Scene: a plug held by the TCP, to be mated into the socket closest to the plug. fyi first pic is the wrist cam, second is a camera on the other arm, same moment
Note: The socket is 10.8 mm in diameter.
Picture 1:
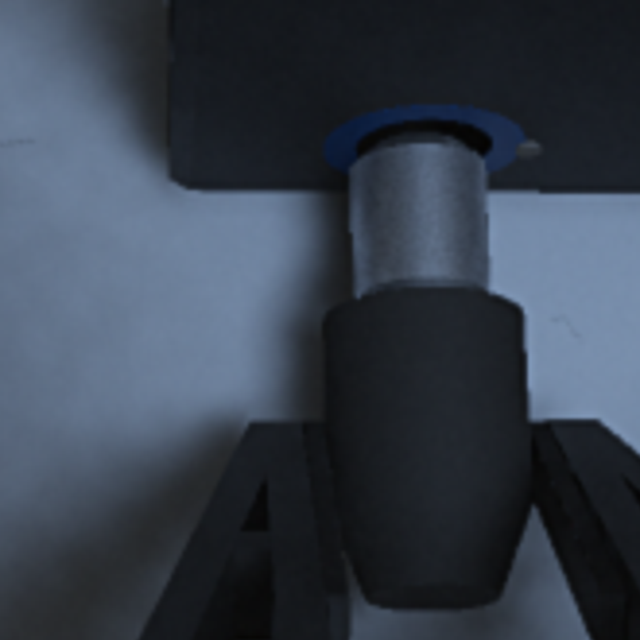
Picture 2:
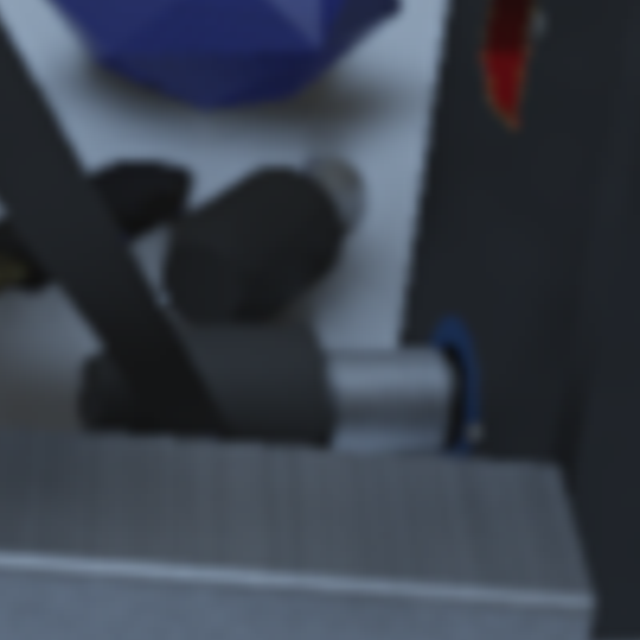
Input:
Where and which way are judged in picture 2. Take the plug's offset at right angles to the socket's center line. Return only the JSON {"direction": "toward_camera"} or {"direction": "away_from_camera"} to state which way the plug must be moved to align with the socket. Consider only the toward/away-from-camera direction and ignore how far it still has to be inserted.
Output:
{"direction": "toward_camera"}
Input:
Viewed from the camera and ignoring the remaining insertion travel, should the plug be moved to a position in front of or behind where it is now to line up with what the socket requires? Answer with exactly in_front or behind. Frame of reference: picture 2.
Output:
in_front
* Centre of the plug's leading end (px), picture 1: (417, 151)
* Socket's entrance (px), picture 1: (423, 146)
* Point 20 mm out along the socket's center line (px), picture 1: (432, 390)
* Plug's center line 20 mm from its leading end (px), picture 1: (425, 394)
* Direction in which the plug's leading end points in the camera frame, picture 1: [0.00, -0.95, 0.31]
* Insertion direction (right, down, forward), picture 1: [0.00, -0.95, 0.31]
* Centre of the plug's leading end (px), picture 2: (446, 401)
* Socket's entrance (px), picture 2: (450, 396)
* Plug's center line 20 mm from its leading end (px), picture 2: (247, 404)
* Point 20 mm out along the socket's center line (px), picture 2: (250, 400)
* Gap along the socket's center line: 0.2 mm
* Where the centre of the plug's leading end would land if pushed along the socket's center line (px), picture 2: (448, 401)
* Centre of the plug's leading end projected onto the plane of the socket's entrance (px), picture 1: (417, 150)
